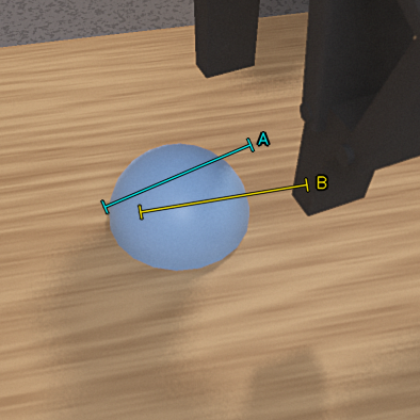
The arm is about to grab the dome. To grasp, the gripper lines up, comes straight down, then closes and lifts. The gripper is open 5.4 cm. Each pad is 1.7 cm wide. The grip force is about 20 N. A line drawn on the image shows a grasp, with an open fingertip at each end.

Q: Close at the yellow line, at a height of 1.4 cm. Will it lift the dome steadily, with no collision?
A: No
